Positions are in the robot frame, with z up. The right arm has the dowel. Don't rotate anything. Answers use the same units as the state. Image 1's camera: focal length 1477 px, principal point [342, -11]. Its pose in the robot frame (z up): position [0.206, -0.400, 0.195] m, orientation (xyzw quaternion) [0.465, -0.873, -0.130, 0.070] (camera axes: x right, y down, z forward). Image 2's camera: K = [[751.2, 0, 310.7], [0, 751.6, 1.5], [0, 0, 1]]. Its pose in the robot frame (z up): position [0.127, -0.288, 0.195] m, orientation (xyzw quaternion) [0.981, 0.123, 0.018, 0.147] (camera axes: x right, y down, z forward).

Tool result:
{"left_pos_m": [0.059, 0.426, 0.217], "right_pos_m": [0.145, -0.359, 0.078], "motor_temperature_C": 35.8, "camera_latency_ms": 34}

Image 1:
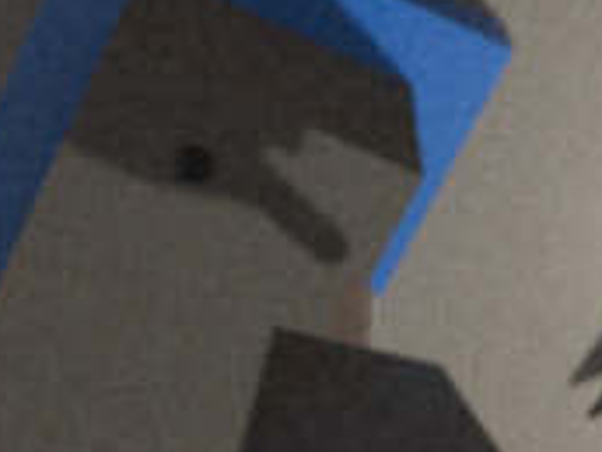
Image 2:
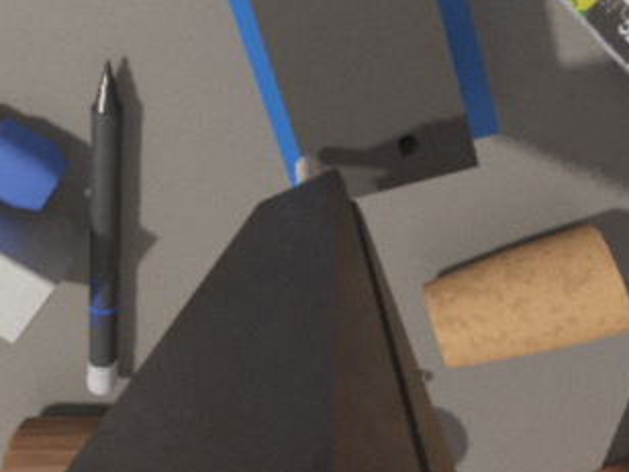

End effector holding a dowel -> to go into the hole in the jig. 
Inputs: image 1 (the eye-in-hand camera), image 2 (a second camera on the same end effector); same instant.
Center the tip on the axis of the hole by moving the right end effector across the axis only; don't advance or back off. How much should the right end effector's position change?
[0.019, 0.007, 0.000]
